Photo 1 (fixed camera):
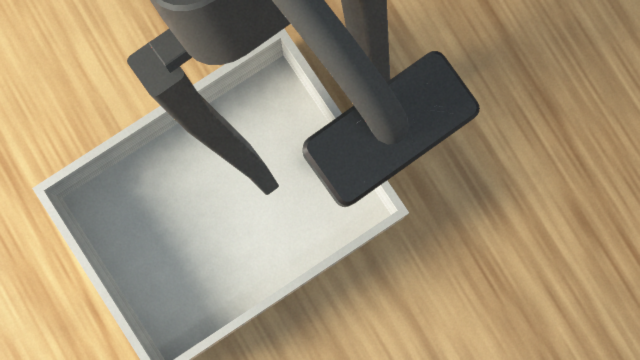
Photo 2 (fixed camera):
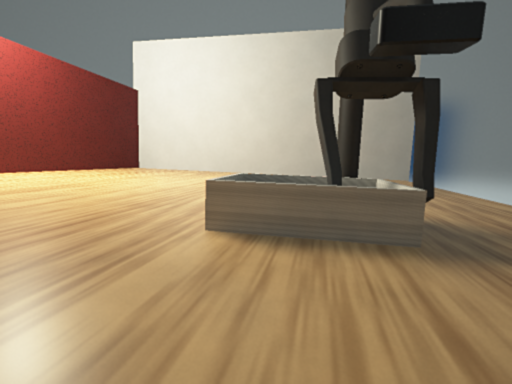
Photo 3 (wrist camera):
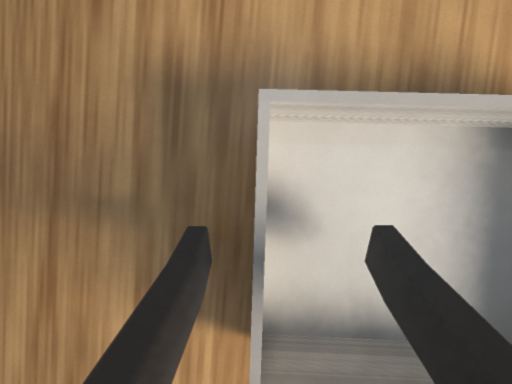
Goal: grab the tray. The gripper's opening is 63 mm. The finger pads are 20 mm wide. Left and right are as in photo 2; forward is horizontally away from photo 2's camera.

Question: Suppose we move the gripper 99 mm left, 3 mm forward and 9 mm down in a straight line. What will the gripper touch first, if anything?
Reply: The tray
